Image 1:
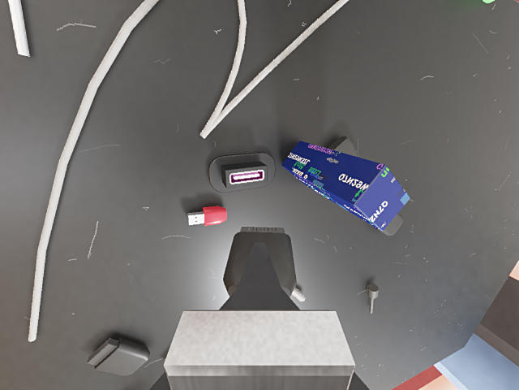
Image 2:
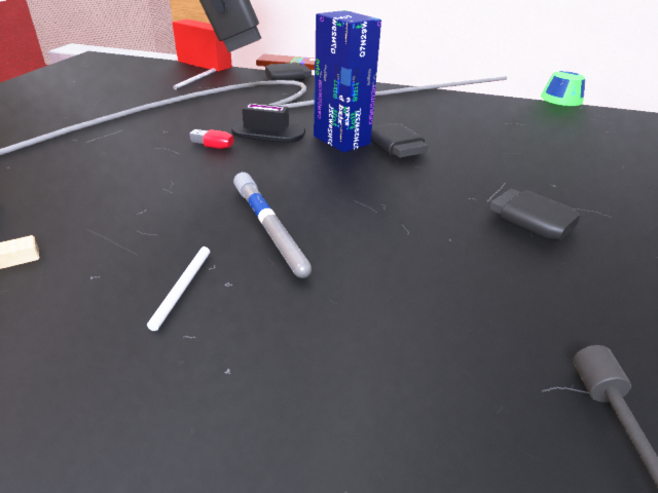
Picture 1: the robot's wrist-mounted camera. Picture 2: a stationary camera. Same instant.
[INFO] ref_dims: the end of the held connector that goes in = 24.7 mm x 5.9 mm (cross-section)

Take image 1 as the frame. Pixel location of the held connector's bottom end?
(262, 231)
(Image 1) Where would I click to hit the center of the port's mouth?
(247, 176)
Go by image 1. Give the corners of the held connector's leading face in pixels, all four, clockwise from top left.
(241, 226), (284, 227), (283, 236), (241, 234)
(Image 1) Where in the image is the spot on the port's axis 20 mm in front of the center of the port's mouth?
(256, 185)
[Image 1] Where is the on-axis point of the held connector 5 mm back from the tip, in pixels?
(262, 236)
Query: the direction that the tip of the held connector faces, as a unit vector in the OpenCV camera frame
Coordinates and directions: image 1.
[0.05, -0.42, 0.91]
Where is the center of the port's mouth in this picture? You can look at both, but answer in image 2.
(265, 107)
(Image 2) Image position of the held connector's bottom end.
(245, 45)
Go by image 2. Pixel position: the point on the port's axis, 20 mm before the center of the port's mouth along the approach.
(264, 80)
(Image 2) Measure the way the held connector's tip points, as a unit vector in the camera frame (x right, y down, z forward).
[0.37, 0.78, 0.50]
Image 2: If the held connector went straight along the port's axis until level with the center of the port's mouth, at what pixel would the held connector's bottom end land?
(249, 114)
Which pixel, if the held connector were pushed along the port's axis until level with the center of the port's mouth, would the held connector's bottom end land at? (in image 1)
(239, 199)
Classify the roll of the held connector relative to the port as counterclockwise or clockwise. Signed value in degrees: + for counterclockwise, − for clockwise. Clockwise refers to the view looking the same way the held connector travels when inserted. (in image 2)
0
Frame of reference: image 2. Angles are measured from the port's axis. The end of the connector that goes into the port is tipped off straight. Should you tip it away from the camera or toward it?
away
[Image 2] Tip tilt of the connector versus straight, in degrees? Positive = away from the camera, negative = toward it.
-6°
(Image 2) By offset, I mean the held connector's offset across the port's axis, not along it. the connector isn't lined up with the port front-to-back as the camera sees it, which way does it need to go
back, away from the camera
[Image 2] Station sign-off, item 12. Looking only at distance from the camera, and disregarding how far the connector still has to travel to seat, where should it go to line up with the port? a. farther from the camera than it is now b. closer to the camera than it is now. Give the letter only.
a
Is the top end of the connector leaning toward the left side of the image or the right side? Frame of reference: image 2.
Left side
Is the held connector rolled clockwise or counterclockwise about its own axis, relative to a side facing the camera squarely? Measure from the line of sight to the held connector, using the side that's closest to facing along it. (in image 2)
clockwise
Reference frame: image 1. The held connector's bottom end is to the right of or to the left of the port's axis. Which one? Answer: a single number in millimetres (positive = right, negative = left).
-6.6
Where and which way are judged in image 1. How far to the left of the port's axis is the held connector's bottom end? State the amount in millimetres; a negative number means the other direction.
6.6
